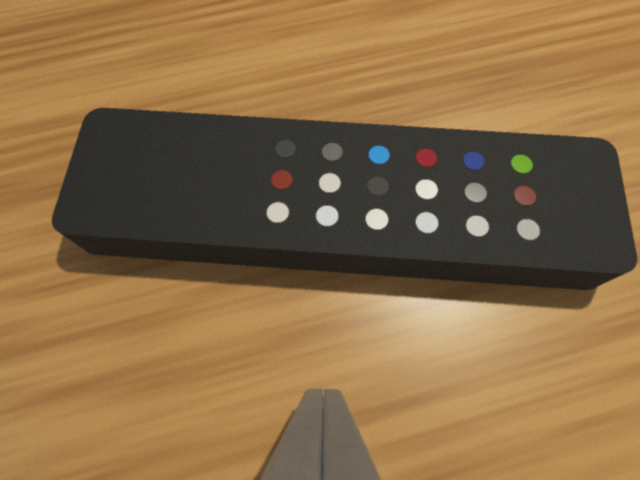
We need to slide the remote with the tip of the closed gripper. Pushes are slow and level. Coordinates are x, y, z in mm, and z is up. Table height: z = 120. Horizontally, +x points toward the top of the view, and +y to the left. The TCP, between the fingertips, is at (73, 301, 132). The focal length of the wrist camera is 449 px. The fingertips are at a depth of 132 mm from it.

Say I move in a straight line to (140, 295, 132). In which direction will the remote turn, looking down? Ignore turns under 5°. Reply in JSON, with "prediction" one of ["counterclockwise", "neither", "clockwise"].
{"prediction": "neither"}

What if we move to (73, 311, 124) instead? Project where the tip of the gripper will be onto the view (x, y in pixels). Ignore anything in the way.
(290, 395)

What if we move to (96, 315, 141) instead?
(274, 309)
